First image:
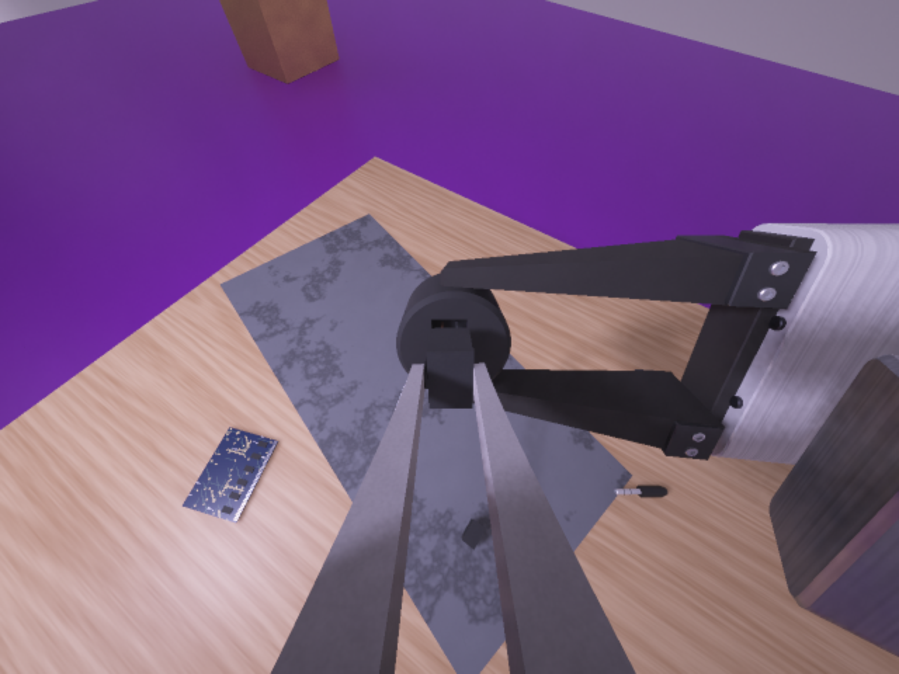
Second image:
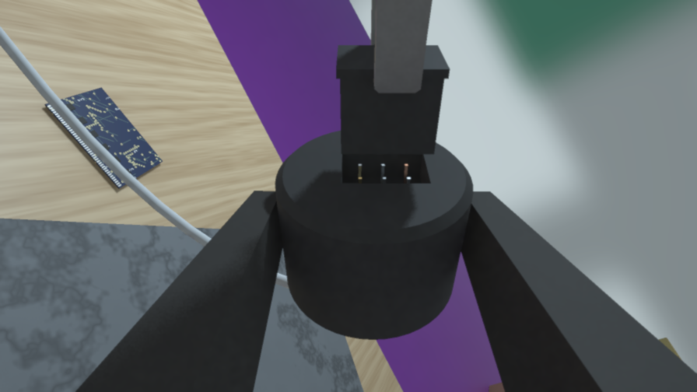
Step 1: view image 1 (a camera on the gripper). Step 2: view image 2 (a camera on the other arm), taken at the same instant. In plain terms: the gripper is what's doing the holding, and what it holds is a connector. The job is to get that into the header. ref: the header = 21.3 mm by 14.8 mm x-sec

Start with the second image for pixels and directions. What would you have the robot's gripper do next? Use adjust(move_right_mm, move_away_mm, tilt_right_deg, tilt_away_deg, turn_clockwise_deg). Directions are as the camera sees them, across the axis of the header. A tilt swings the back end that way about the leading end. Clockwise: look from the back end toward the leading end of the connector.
adjust(0.0, 0.0, 0, 0, 0)
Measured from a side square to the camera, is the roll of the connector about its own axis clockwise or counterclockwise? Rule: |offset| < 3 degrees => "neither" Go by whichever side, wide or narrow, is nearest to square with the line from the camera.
counterclockwise
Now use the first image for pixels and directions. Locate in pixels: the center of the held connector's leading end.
(449, 352)
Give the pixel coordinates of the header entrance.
(449, 343)
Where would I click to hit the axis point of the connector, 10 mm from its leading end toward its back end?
(450, 365)
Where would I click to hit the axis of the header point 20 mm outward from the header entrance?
(450, 369)
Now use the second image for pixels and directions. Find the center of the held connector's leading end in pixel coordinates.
(385, 139)
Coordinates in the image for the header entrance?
(384, 166)
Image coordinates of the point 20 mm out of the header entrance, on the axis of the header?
(388, 90)
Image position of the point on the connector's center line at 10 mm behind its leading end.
(387, 100)
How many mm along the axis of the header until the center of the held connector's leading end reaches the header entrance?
7.7 mm
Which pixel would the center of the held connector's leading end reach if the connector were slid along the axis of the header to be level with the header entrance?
(384, 166)
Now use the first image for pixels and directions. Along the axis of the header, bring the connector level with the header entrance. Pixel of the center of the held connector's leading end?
(449, 343)
